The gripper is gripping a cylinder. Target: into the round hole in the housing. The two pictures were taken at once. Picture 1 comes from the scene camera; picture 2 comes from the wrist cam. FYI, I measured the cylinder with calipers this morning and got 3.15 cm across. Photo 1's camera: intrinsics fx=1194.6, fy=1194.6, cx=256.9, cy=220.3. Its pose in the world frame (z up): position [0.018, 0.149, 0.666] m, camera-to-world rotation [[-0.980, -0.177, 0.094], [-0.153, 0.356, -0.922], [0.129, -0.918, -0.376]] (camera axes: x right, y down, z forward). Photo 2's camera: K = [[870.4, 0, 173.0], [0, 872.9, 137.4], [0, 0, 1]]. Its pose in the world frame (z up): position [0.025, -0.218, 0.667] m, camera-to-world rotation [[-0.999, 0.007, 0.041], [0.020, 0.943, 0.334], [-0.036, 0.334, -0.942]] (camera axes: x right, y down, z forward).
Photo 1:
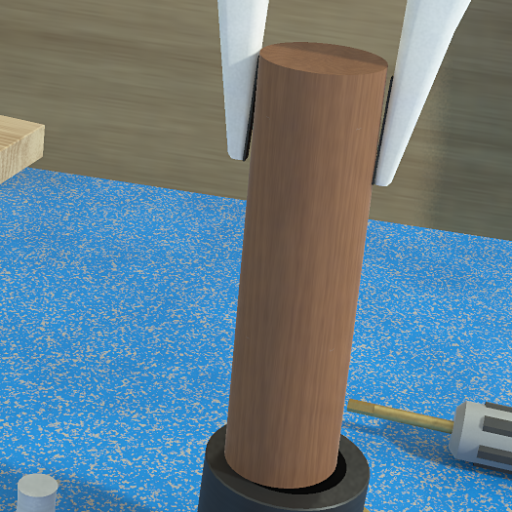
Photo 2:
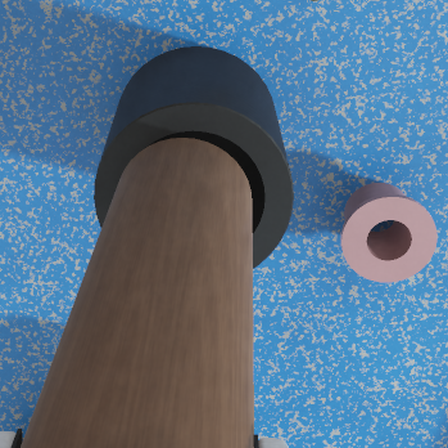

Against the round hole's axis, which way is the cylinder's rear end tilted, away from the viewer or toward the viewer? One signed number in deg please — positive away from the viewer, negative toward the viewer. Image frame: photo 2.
0
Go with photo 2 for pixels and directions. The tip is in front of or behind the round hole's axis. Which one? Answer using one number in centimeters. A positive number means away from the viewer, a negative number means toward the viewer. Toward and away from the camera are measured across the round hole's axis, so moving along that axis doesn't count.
+0.06
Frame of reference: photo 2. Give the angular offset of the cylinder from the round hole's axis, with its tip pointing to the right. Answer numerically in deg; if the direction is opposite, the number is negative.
+3
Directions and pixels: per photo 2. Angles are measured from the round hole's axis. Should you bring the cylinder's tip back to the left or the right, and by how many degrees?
The left, 3°
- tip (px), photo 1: (280, 455)
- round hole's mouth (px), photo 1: (288, 458)
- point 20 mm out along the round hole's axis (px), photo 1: (298, 397)
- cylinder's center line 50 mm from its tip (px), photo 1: (298, 294)
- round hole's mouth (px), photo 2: (193, 198)
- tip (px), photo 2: (184, 201)
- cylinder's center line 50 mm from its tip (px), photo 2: (164, 314)
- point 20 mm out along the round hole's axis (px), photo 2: (192, 236)
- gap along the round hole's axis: 0.09 cm
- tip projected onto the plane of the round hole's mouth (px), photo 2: (184, 200)
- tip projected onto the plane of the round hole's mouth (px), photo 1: (280, 458)
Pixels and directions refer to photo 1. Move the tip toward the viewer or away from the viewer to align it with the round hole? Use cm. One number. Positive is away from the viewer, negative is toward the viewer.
+0.03
